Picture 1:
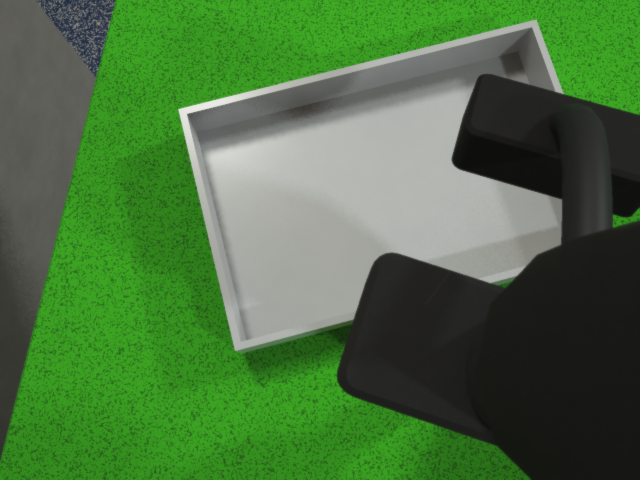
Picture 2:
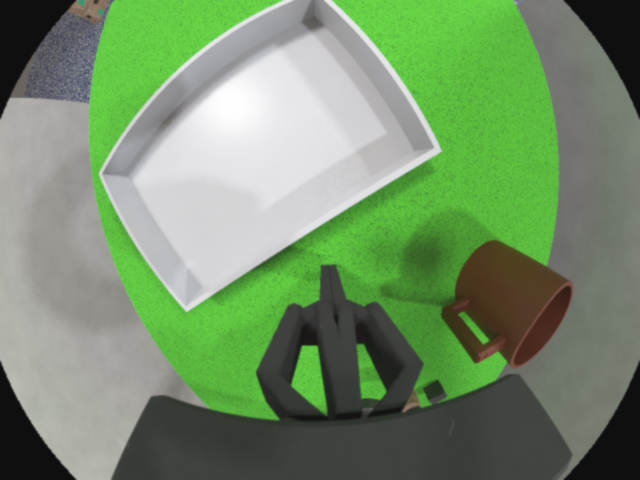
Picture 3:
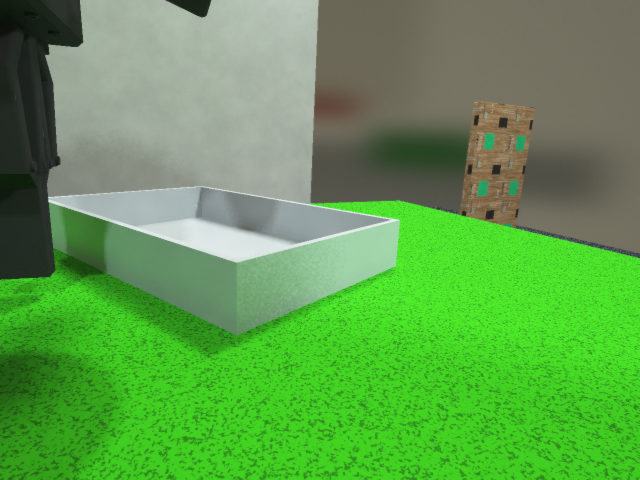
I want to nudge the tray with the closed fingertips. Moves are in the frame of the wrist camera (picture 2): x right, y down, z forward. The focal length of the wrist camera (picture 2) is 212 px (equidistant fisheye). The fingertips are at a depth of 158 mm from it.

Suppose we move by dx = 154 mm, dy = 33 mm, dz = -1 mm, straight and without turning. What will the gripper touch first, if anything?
The mug

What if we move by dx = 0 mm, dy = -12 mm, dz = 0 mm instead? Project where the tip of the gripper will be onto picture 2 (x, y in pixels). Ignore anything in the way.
(328, 261)
